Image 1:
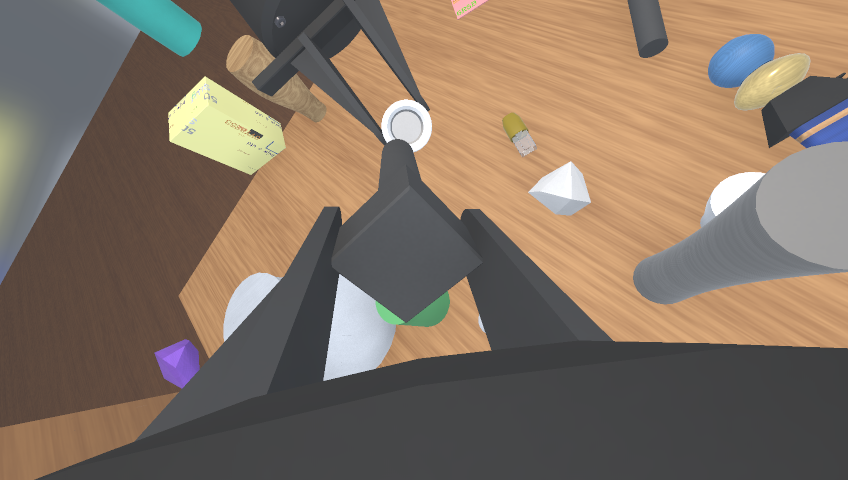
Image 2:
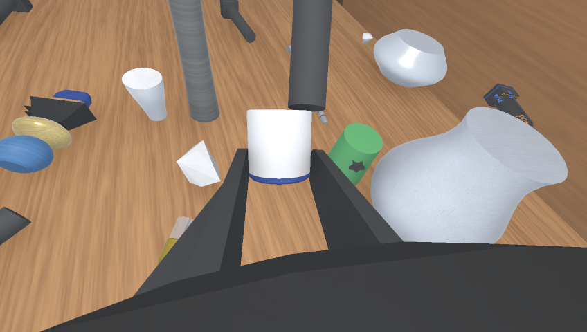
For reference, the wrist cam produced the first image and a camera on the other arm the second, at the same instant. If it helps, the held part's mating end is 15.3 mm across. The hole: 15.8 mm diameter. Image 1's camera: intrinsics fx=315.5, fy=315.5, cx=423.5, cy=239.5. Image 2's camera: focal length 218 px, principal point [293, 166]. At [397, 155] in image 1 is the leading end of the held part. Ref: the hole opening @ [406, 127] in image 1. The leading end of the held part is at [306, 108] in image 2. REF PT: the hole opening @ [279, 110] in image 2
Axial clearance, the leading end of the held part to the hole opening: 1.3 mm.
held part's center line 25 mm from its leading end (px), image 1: [399, 169]
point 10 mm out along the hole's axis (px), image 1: [407, 127]
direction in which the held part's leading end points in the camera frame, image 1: [-0.09, -0.47, 0.88]
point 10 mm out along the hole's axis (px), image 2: [279, 81]
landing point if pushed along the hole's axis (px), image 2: [306, 111]
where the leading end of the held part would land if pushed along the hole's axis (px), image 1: [397, 155]
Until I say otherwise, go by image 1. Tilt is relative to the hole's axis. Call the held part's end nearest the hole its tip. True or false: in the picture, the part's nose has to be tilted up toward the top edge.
False
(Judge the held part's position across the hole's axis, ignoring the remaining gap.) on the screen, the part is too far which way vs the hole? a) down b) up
a
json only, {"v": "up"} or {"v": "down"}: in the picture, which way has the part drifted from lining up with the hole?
{"v": "down"}
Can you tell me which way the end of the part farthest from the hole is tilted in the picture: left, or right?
Right
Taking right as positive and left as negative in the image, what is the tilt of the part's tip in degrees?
-2°
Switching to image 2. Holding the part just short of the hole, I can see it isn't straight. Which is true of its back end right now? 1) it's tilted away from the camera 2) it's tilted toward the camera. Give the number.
1
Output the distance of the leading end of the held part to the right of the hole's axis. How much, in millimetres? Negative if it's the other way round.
10
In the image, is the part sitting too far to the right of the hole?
Yes
